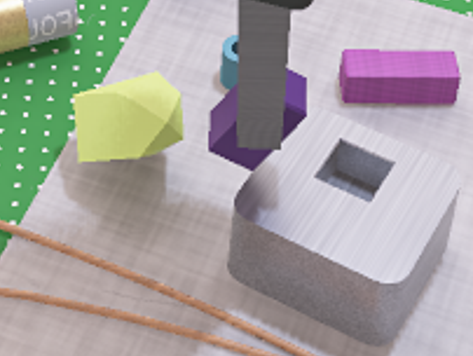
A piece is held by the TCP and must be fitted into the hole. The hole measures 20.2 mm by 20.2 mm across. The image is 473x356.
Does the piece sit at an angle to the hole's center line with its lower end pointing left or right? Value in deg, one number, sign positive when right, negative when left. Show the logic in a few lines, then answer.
Lower end at (229, 143)
10 mm back along its center line: (245, 126)
If it were straight, that would be at (231, 123)
The difference has a component of 14.2 px right
At about 2.99 px/mm, that's 14.2 / 2.99 = 4.7 mm
Its rear end leans asin(4.7 / 10) = 28° that way, so its lower end points left
Answer: -28
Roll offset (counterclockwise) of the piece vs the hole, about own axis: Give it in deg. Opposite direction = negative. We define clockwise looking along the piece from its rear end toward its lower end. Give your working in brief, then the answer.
Across its lower end, its midline runs from (209, 134) to (249, 152)
Matched to the hole, that would run from (212, 127) to (247, 159)
So it's rolled about 26° counterclockwise
Answer: 26
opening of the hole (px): (354, 169)
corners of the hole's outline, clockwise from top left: (340, 139), (393, 162), (369, 201), (315, 176)
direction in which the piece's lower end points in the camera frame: [-0.48, 0.66, 0.57]
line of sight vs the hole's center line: 42°
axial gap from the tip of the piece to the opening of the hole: 10.6 mm
